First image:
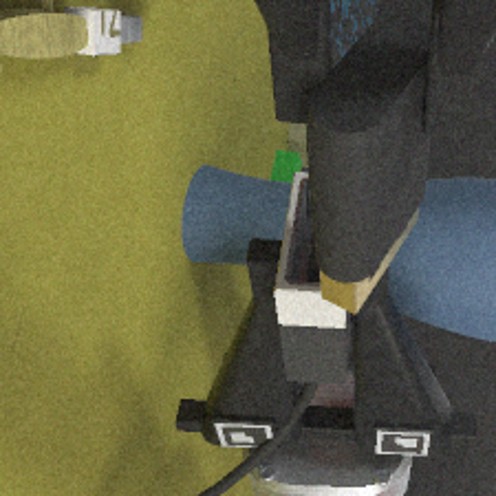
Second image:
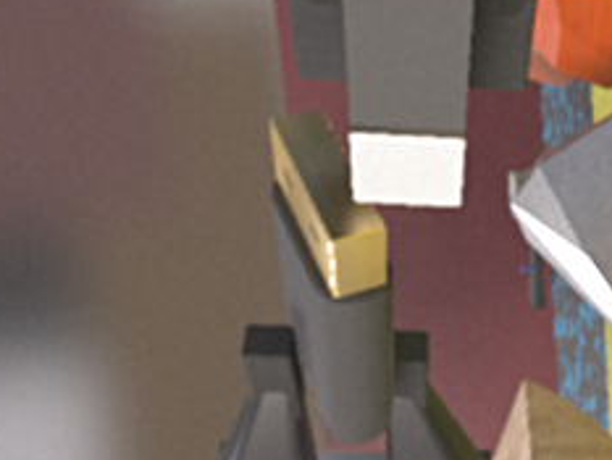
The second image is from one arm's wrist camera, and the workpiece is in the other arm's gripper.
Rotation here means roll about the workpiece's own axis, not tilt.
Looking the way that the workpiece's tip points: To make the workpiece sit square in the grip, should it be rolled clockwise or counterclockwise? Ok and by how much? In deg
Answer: counterclockwise, 25 deg
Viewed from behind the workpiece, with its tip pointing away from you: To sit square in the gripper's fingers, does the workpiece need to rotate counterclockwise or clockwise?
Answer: counterclockwise
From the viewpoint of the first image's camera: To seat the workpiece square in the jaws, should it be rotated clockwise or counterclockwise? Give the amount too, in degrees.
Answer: counterclockwise, 25 deg
